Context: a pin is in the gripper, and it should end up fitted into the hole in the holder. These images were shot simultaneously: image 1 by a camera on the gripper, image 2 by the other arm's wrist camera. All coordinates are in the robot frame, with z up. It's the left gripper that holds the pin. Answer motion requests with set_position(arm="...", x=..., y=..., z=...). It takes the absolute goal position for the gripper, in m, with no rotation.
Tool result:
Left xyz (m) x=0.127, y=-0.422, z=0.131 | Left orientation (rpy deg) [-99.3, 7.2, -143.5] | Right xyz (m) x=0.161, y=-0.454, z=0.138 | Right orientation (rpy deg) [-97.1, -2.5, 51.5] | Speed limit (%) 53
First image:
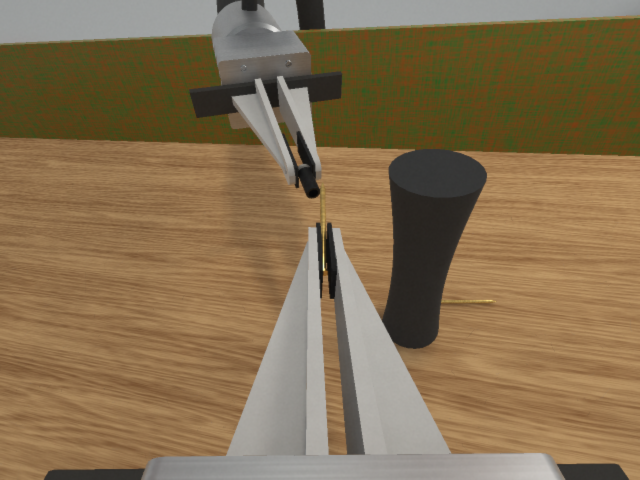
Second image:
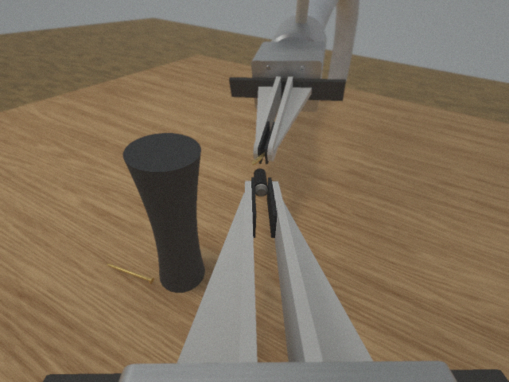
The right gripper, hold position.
set_position(arm="right", x=0.161, y=-0.454, z=0.138)
